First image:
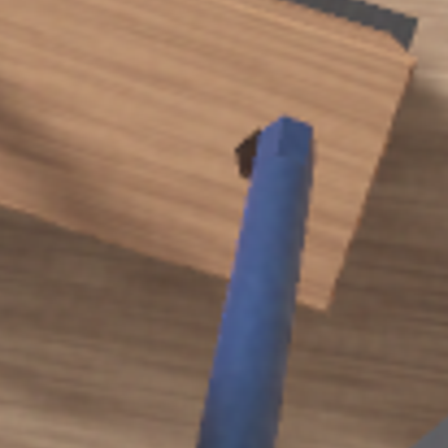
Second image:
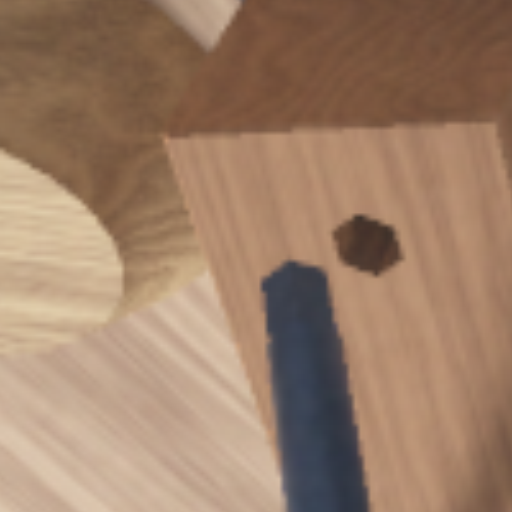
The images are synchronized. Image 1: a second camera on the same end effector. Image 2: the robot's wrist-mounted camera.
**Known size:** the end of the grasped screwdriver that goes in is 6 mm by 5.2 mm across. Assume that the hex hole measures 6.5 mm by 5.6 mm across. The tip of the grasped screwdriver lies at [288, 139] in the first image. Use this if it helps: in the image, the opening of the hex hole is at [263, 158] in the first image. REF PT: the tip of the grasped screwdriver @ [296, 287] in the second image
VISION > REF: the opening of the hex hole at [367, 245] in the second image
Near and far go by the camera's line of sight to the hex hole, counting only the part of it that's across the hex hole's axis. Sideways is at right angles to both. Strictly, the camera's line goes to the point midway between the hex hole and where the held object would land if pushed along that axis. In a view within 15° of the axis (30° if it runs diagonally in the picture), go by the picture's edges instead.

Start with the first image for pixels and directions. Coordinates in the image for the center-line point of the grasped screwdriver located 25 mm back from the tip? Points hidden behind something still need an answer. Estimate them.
[268, 259]
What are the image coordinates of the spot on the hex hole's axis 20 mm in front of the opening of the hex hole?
[269, 190]
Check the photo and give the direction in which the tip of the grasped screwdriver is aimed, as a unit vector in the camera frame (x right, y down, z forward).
[0.22, -0.44, 0.87]
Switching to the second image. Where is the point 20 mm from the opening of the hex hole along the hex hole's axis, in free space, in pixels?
[308, 376]
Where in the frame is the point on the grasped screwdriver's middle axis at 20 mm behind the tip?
[315, 418]
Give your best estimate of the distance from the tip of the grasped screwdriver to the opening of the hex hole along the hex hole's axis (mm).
8.2
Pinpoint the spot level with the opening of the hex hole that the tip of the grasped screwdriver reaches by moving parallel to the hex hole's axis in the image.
[321, 236]
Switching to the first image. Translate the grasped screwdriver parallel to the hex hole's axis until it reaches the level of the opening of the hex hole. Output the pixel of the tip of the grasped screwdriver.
[285, 128]
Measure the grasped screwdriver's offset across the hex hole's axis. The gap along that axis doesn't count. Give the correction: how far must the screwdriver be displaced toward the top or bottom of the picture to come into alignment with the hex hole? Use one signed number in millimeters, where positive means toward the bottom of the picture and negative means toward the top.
+3.3 mm
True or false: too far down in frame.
False
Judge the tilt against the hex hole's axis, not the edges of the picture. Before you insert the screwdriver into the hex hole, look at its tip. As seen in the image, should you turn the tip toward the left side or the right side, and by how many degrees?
The left side, 6 degrees
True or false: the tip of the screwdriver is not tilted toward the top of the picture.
False
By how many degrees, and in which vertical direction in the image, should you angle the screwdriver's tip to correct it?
18° down
